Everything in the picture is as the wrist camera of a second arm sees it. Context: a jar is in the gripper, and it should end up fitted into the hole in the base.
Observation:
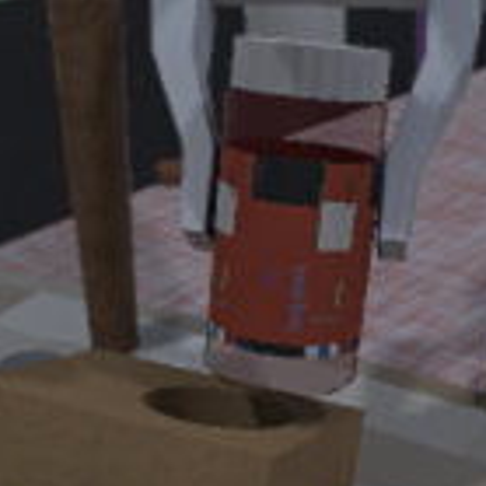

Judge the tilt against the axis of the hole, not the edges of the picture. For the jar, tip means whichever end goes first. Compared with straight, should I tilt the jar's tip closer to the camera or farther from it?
Closer to the camera.
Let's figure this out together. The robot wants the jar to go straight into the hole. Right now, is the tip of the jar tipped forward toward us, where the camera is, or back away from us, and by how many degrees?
Back away from us, 7 degrees.
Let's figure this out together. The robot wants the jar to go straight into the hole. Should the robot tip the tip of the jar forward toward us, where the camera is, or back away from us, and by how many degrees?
Forward toward us, 7 degrees.
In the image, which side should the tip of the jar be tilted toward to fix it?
Left
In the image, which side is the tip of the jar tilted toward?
Right
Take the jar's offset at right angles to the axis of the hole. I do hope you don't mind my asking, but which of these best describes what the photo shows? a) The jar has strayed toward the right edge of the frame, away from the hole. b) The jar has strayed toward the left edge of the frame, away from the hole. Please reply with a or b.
a
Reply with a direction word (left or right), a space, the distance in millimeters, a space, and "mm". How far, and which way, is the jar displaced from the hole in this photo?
right 14.4 mm
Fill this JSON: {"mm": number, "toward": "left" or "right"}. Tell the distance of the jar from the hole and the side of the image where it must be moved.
{"mm": 14.4, "toward": "left"}
